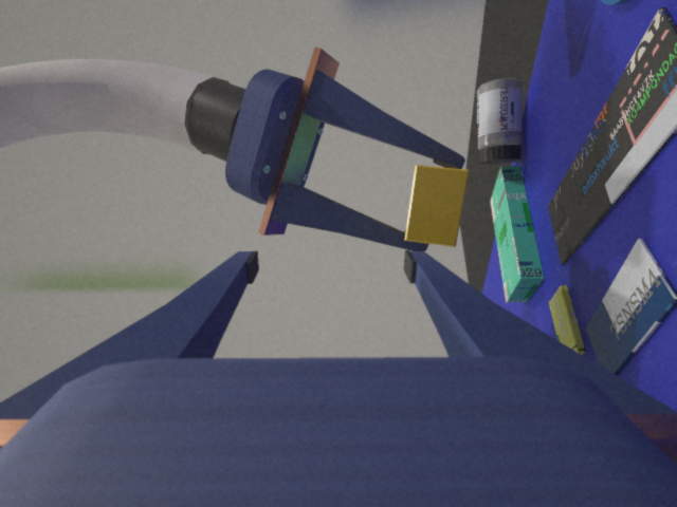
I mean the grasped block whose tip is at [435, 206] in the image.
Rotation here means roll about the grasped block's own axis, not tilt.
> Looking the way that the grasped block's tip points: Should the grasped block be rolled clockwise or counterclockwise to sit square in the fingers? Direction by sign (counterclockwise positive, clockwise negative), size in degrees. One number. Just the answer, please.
14
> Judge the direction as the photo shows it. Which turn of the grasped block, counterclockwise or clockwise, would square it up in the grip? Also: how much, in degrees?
14° clockwise
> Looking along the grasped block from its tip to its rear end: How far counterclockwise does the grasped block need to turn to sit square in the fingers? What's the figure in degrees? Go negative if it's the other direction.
-14
